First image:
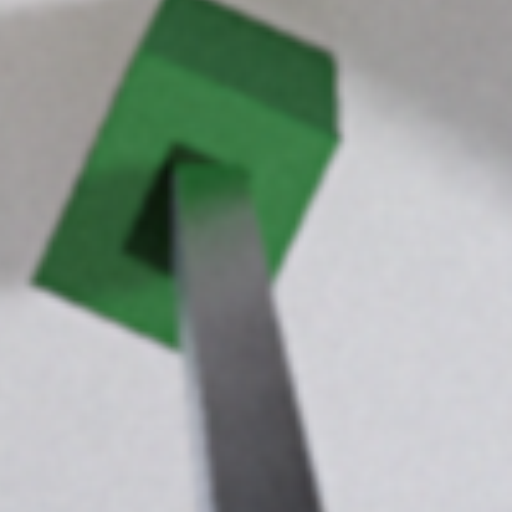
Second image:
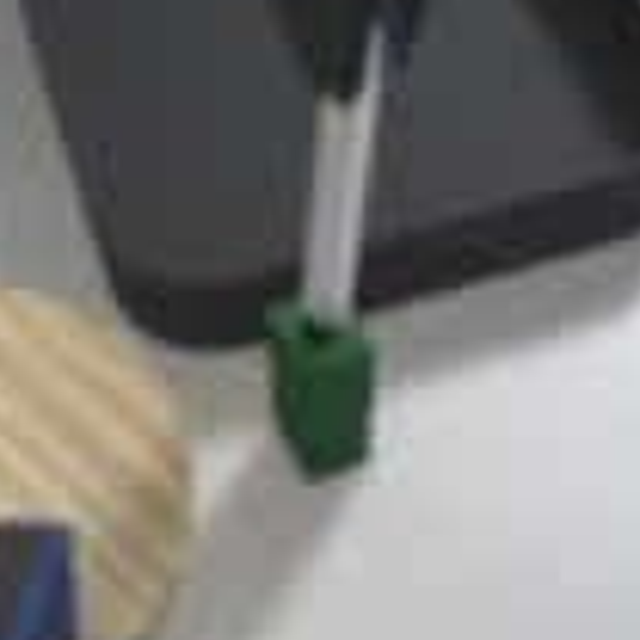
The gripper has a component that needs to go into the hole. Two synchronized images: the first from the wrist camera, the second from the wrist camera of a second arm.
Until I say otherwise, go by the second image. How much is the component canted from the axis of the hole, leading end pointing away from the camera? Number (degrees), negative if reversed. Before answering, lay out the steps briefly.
If it were straight, the component would be seen about 36° from end-on
It's seen about 39° from end-on
Its rear end leans 39 - 36 = 3° further from the camera, so its leading end points nearer to the camera
Answer: -3

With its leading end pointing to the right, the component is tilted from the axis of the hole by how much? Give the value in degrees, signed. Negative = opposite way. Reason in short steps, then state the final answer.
Leading end at (324, 317)
50 mm back along its center line: (343, 154)
If it were straight, that would be at (322, 161)
The difference has a component of 21.2 px to the right
At about 5.24 px/mm, that's 21.2 / 5.24 = 4.0 mm
Its rear end leans asin(4.0 / 50) = 5° that way, so its leading end points to the left
Answer: -5

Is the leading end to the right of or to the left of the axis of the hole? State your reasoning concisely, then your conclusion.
Leading end at (324, 317), hole at (319, 328)
Gap along the axis ≈ 2.0 mm
Pushed straight in, it lands at (324, 322)
Its miss has a component of 5.3 px to the right
Scale that way ≈ 4.65 px/mm
Offset = 5.3 / 4.65 = 1.1 mm
Answer: Right

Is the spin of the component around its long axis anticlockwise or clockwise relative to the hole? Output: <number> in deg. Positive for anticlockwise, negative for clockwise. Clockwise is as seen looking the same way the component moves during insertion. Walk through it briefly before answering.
Across its leading end, its midline runs from (310, 307) to (339, 327)
Matched to the hole, that would run from (316, 303) to (333, 331)
So it's rolled about 24° anticlockwise
Answer: 24

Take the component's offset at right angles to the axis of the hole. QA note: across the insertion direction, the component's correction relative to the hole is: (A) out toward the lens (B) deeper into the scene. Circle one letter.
A

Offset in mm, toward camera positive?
-1.6 mm
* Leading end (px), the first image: (208, 218)
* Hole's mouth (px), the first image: (183, 214)
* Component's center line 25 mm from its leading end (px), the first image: (223, 315)
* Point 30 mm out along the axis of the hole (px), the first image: (157, 315)
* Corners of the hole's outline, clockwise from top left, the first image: (171, 142), (246, 176), (195, 287), (120, 252)
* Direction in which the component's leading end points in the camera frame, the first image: [0.00, -0.14, 0.99]
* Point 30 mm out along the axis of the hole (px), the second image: (317, 240)
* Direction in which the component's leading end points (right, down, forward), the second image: [-0.07, 0.70, 0.71]
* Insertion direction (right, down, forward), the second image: [0.02, 0.68, 0.73]
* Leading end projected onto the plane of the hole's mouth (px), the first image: (209, 212)

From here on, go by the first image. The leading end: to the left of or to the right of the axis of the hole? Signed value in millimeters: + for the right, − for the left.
1.9

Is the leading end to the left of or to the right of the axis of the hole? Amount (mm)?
1.9 mm right

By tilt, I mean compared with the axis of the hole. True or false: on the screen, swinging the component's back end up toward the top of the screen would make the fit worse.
False
